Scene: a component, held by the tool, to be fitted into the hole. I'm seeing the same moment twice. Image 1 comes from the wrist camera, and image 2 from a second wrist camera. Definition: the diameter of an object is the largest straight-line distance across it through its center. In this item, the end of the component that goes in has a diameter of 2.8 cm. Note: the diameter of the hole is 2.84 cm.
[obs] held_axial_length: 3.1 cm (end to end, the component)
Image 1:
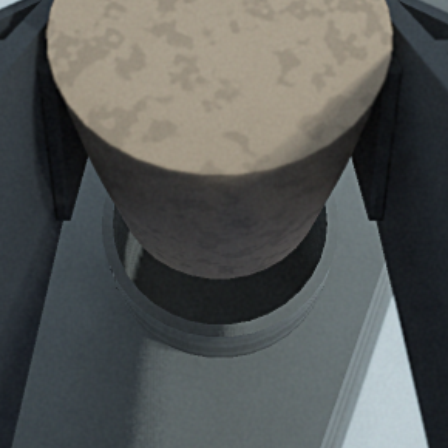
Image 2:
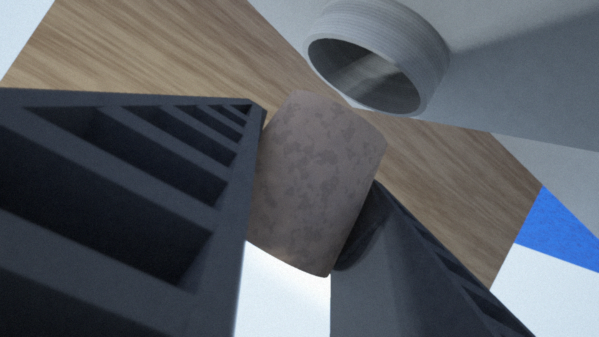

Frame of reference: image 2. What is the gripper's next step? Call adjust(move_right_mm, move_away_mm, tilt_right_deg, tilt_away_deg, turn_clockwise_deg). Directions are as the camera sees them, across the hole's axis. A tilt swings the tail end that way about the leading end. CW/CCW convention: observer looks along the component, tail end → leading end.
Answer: adjust(0.0, 0.0, 0, 0, 0)
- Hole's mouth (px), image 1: (220,215)
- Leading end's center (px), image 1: (219,177)
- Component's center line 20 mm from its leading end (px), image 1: (219,86)
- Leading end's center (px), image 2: (337,121)
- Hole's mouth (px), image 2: (361,80)
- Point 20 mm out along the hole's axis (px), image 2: (318,155)
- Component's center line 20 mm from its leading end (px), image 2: (293,198)
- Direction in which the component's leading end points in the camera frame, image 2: [0.50, -0.86, 0.08]
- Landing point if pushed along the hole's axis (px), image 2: (361,80)
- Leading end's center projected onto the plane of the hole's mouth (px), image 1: (219,215)
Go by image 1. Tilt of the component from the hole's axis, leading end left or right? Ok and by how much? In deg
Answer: 0°
